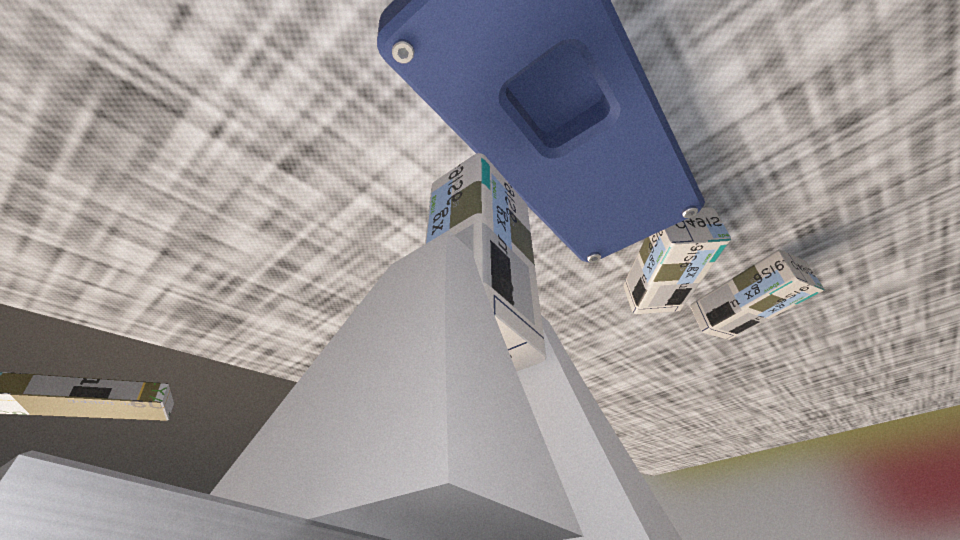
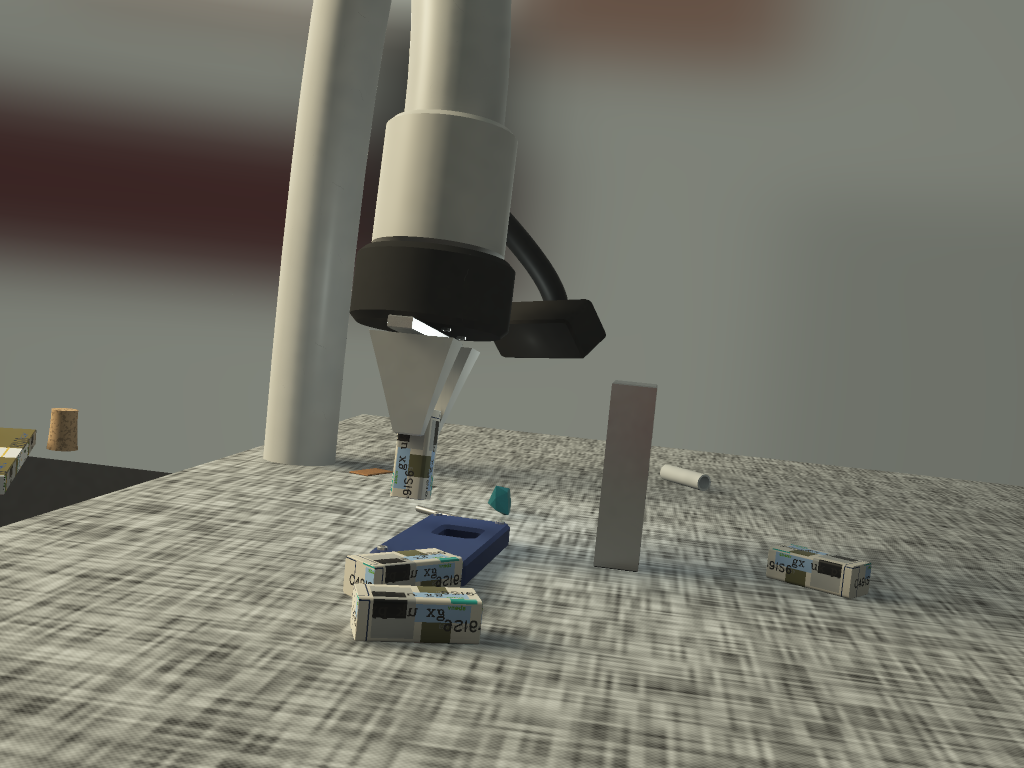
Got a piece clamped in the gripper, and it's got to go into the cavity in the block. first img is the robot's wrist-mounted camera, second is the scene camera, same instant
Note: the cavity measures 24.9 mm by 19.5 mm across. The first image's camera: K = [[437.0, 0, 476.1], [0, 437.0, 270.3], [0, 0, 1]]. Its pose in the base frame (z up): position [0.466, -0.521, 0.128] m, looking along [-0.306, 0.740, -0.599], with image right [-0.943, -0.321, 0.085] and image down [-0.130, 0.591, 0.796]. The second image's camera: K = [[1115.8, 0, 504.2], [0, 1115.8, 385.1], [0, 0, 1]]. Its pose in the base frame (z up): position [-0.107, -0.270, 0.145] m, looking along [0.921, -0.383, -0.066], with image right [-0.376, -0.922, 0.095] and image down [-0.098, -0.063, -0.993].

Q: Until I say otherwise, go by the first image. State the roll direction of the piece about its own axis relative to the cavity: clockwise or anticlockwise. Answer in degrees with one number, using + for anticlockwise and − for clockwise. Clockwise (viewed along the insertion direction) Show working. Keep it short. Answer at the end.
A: Across its tip, its midline runs from (456, 211) to (506, 180)
Matched to the cavity, that would run from (456, 211) to (506, 180)
So it's rolled about 0°
Answer: 0
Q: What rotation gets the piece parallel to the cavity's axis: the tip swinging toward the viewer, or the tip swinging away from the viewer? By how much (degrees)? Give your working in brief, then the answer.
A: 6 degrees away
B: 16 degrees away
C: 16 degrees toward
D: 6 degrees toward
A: If it were straight, the piece would be seen about 44° from end-on
It's seen about 38° from end-on
Its back end leans 44 - 38 = 6° toward the viewer, so its tip points away from the viewer
Answer: D
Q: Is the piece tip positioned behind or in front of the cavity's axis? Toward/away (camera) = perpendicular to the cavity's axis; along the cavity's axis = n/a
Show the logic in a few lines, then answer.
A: The first image: tip at (480, 196), cavity at (561, 105)
The second image: tip at (410, 497), cavity at (458, 531)
Let g be the gap along the axis, d the offset away from the first image's camera, and s the offset to the right in the first image
s ≈ -24.8 mm
In the first image it looks 12.5 mm out along the axis: 0.58 g + 0.8 d + 0.15 s = 12.5
In the second image it looks 14.9 mm out along the axis: 0.98 g - 0.16 d - 0.11 s = 14.9
Solving: g = 14.1 mm, d = 10.1 mm
Answer: Behind
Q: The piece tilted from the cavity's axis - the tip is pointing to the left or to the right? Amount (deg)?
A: 3 degrees right
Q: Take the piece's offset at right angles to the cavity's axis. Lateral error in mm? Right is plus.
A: -24.8 mm
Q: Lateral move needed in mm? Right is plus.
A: 24.8 mm
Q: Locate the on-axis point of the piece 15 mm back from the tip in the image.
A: (480, 235)
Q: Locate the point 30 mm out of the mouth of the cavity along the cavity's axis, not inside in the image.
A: (589, 187)
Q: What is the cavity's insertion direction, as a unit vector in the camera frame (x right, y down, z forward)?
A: [-0.08, -0.80, 0.60]
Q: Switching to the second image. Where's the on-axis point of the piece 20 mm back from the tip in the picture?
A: (415, 459)
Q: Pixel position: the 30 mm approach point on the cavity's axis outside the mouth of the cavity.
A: (463, 473)
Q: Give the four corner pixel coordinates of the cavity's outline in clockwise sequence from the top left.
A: (433, 533), (446, 524), (482, 529), (471, 538)
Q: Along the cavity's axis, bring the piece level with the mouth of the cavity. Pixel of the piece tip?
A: (408, 524)
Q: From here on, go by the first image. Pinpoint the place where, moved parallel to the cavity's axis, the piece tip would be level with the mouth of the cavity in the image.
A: (476, 161)
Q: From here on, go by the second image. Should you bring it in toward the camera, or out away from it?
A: In toward the camera
